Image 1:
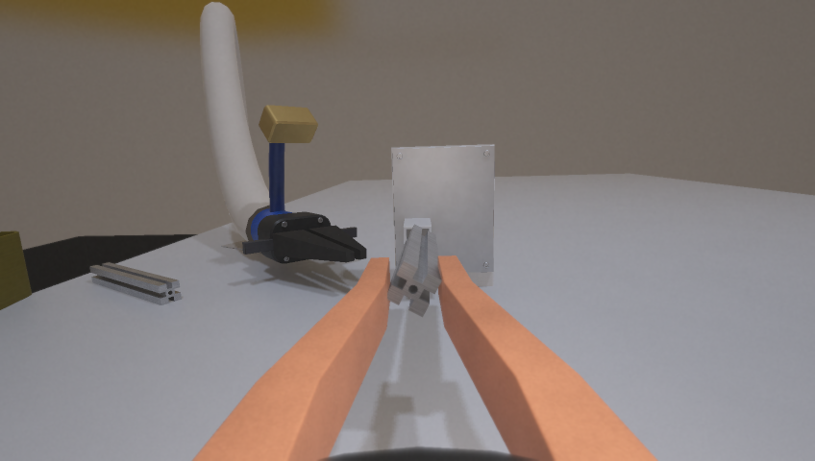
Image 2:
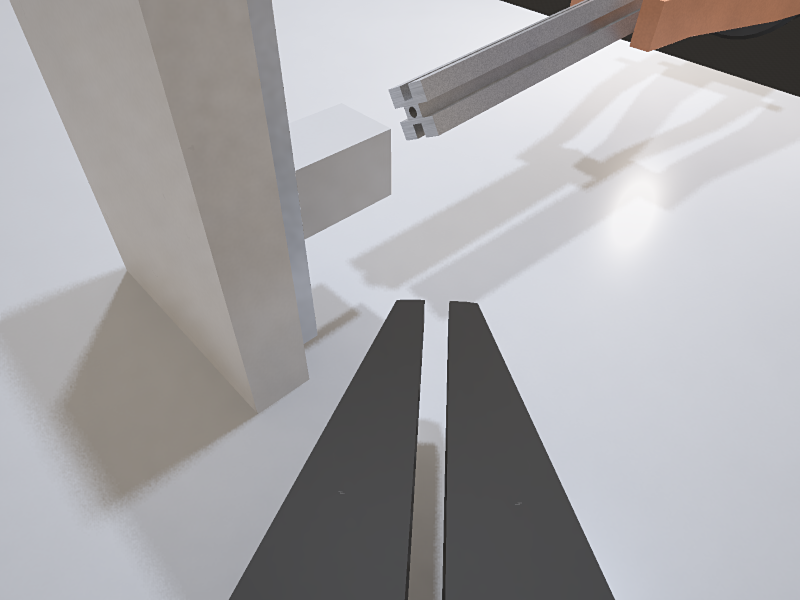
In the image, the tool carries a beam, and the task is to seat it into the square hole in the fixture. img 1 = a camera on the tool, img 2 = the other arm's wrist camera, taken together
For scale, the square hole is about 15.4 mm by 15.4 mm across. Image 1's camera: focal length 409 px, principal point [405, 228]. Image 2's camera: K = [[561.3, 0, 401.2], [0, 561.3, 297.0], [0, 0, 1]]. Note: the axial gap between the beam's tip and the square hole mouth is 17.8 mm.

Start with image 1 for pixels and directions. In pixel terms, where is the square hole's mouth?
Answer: [417, 240]
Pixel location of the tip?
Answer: [419, 239]
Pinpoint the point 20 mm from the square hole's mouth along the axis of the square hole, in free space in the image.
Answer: [417, 246]
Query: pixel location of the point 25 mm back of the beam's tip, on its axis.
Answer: [418, 246]
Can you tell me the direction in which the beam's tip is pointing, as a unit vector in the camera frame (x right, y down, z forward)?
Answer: [0.06, -0.12, 0.99]
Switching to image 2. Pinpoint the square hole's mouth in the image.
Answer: [367, 148]
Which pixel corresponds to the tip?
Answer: [412, 112]
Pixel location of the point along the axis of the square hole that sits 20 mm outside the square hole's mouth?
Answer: [421, 124]
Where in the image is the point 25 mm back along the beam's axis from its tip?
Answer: [474, 81]
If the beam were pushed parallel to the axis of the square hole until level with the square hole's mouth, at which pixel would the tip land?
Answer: [364, 133]
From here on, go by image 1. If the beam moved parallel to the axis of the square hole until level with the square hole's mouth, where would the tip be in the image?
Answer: [419, 234]
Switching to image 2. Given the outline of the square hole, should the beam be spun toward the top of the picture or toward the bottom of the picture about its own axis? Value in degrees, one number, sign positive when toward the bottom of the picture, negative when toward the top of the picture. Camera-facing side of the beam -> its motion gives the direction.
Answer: 28
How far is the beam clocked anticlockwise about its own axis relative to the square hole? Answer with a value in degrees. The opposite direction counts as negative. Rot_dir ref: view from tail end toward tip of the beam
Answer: -28
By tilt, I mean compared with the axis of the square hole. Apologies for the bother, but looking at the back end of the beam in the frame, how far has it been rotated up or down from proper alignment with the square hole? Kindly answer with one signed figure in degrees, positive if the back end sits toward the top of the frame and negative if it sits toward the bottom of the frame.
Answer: +2°
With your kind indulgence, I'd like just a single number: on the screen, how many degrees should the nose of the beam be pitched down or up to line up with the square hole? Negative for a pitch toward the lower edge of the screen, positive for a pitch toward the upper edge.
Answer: +2°
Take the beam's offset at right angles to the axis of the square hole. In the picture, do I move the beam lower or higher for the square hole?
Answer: Move it lower in the picture.
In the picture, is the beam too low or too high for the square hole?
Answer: It's too high in the picture.
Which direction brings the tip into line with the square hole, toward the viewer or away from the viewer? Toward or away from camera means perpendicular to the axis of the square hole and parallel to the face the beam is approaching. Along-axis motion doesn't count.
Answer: Away
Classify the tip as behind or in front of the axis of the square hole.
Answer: In front
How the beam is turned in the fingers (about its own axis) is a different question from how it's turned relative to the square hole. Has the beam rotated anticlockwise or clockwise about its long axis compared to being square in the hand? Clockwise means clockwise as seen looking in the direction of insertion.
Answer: Clockwise
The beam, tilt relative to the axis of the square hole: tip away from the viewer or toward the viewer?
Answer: Away
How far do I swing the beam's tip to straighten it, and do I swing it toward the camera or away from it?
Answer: 3°, toward the camera
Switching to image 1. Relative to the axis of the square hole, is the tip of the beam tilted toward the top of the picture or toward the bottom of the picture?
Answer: Down
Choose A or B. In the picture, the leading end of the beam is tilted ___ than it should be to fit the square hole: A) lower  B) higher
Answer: A
